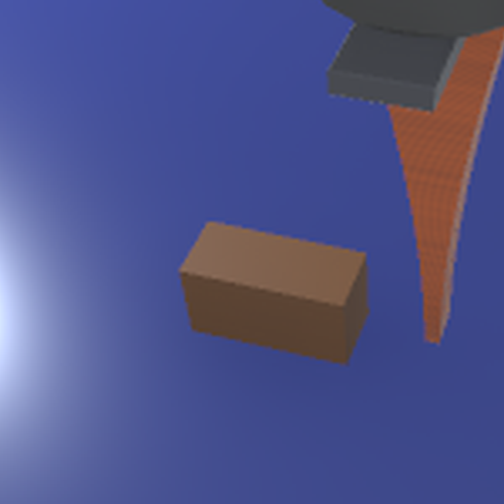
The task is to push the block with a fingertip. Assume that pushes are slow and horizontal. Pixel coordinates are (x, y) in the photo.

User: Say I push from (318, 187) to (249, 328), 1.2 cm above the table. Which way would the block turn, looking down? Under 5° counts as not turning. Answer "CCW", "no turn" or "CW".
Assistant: CCW
